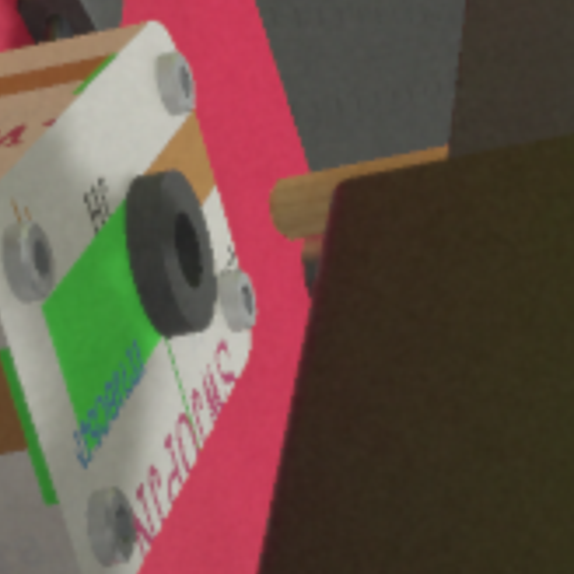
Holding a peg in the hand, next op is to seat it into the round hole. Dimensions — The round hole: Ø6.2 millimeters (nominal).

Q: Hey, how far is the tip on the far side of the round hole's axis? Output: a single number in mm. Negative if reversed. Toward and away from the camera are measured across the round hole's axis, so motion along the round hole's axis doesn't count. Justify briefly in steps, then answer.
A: Tip at [275, 211], round hole at [188, 250]
Gap along the axis ≈ 7.0 mm
Pushed straight in, it lands at [191, 228]
Its miss has a component of 6.8 px away from the camera
Scale that way ≈ 3.83 px/mm
Offset = 6.8 / 3.83 = 1.8 mm
Answer: 1.8
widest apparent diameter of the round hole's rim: 79 px
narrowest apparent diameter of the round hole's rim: 24 px
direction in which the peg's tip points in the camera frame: [-0.97, 0.19, 0.15]
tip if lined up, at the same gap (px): [273, 233]
